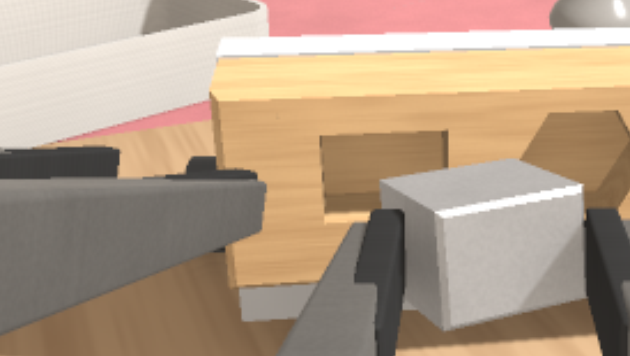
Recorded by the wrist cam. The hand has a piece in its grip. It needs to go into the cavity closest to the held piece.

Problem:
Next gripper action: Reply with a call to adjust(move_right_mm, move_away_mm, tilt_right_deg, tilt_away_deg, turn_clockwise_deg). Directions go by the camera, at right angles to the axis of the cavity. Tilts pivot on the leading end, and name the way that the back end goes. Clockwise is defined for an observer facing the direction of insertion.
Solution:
adjust(-10.5, 7.1, -19, 10, 1)
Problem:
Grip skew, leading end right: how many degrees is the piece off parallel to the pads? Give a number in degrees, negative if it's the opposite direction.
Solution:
-24.2
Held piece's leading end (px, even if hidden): (449, 219)
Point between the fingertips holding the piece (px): (494, 246)
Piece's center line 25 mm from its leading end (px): (514, 256)
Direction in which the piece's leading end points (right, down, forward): [-0.44, -0.16, 0.88]
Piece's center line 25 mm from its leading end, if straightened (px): (467, 294)
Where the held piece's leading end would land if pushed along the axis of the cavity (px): (430, 137)
